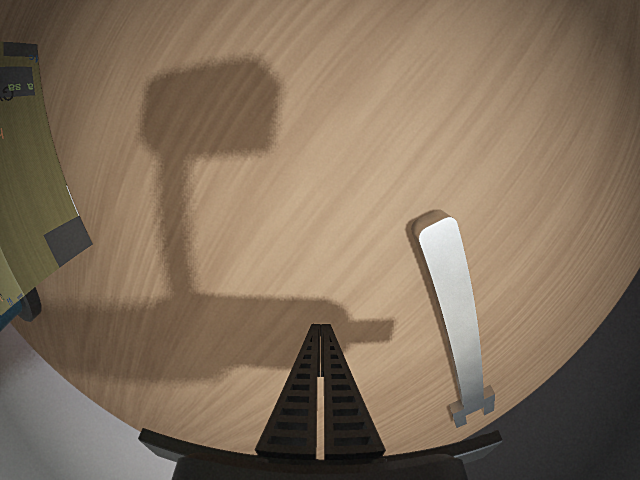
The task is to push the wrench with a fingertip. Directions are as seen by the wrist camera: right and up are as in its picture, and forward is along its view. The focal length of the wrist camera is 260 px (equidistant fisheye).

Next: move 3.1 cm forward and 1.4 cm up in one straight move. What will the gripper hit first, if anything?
The table

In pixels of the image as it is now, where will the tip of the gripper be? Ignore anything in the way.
(321, 291)

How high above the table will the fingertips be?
-2.6 cm
